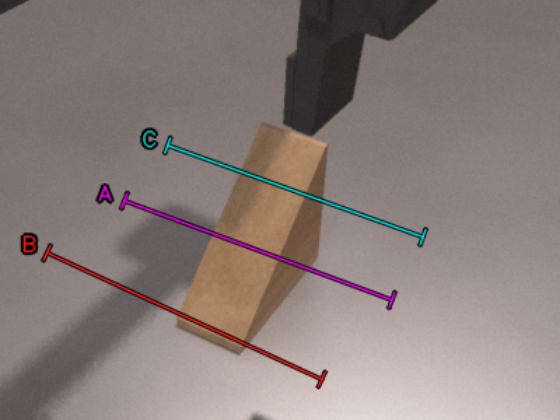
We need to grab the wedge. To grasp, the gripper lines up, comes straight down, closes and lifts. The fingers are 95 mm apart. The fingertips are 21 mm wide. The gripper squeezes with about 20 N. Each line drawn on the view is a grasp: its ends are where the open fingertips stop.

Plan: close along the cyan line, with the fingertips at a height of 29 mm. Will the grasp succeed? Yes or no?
Yes
